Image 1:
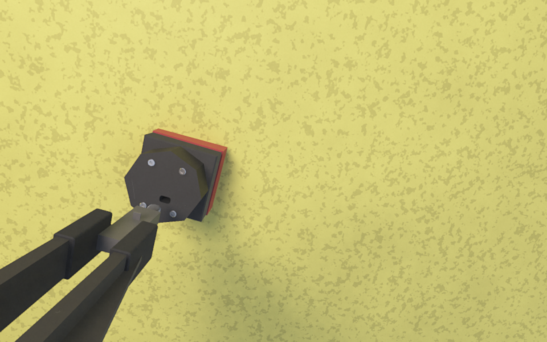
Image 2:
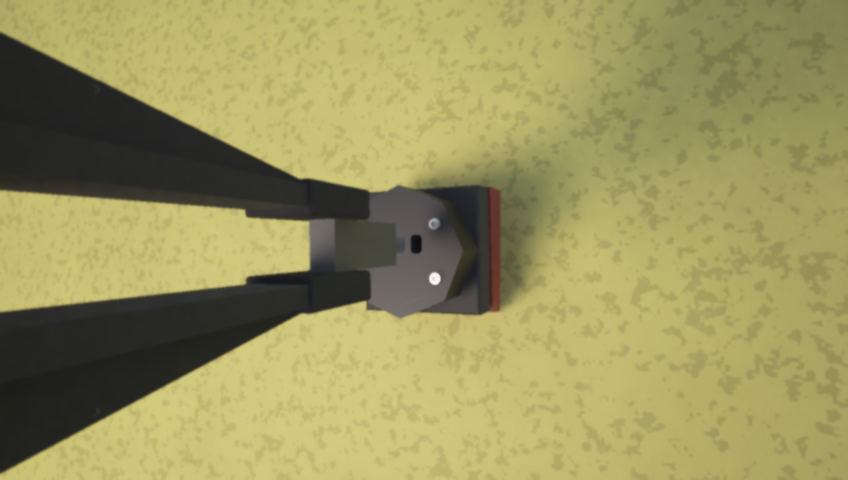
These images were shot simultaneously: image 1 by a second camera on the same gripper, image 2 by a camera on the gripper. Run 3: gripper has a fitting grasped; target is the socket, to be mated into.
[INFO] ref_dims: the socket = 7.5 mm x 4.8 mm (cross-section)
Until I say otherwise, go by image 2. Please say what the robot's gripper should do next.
It's lined up and straight, so guide it straight in.
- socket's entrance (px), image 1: [164, 199]
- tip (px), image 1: [156, 206]
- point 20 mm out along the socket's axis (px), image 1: [151, 211]
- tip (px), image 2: [401, 244]
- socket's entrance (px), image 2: [416, 244]
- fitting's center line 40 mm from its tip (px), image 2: [339, 245]
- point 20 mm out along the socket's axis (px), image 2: [392, 244]
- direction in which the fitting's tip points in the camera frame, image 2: [0.40, 0.01, 0.92]
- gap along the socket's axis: 13.1 mm
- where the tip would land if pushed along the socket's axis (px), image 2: [416, 244]
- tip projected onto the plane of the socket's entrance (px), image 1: [164, 199]
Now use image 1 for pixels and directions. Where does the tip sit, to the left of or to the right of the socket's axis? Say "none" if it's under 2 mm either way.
none
